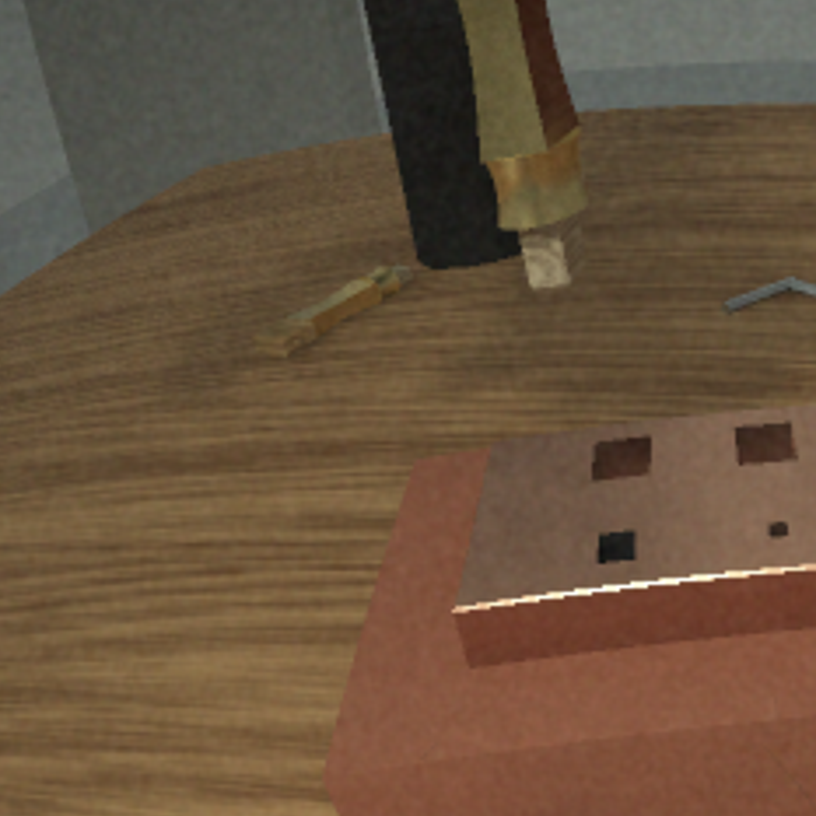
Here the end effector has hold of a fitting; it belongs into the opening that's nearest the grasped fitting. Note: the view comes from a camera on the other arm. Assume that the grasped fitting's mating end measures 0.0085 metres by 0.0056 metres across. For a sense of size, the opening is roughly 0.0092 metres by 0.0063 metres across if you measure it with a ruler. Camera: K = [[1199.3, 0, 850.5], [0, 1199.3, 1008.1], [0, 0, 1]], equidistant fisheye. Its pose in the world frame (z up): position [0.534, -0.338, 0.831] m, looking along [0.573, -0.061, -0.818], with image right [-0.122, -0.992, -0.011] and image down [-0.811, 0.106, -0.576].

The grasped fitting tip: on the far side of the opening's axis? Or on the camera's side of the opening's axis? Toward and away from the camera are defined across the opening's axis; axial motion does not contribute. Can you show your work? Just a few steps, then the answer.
Bottom at (559, 276), opening at (616, 546)
Gap along the axis ≈ 49.4 mm
Pushed straight in, it lands at (605, 562)
Its miss has a component of 13.9 px towards the camera
Scale that way ≈ 3.22 px/mm
Offset = 13.9 / 3.22 = 4.3 mm
Answer: Camera's side

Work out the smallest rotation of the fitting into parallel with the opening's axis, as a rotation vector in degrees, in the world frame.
[3, 0, 0]

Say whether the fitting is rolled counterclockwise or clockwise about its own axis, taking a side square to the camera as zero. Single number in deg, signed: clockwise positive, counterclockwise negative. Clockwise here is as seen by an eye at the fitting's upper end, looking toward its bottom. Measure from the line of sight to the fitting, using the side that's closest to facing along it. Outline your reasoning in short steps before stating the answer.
Across its bottom, its midline runs from (541, 278) to (577, 274)
Square to the camera, that would run from (540, 280) to (578, 271)
So it's rolled about 20° clockwise
Answer: 20

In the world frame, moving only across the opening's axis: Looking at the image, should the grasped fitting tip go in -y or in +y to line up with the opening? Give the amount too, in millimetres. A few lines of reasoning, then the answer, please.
Move right ≈ 2.2 mm, along [0.12, -0.99, 0.00]
Move away from the camera ≈ 4.3 mm, along [0.99, 0.12, 0.00]
y: 2.2 × -0.99 + 4.3 × 0.12 = -1.7 mm
Answer: -y, 1.7 mm

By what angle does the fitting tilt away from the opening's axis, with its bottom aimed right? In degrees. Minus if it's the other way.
3

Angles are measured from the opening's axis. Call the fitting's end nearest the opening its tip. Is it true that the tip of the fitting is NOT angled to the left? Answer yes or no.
yes

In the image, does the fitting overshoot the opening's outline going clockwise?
Yes.

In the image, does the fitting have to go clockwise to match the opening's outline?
No.

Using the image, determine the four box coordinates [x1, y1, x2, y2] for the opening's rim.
[596, 529, 636, 564]

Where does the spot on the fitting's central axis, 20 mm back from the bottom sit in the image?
(532, 144)

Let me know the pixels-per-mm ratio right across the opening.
6.2

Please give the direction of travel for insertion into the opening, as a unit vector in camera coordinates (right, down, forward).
[0.01, 0.58, 0.82]

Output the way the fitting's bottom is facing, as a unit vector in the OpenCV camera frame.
[0.07, 0.57, 0.82]
